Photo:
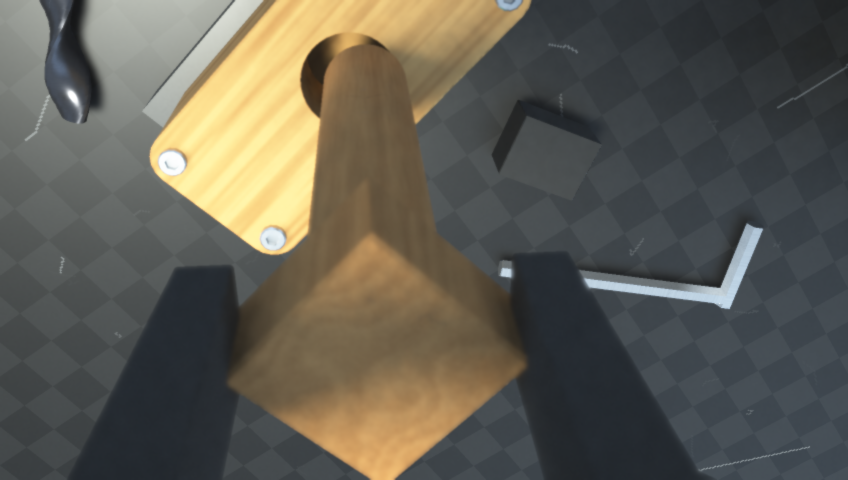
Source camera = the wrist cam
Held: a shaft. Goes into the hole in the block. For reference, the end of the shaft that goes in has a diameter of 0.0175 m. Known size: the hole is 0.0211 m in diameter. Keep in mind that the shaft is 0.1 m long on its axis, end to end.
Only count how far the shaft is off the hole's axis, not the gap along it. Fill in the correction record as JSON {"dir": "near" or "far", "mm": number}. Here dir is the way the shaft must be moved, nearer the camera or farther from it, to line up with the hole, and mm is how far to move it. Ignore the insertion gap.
{"dir": "near", "mm": 1}
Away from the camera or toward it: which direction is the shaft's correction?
Toward the camera.
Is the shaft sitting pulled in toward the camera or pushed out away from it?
Pushed out away from the camera, 1 mm.
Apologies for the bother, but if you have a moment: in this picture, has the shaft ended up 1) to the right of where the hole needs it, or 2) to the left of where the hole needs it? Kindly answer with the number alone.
1
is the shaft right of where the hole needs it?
yes
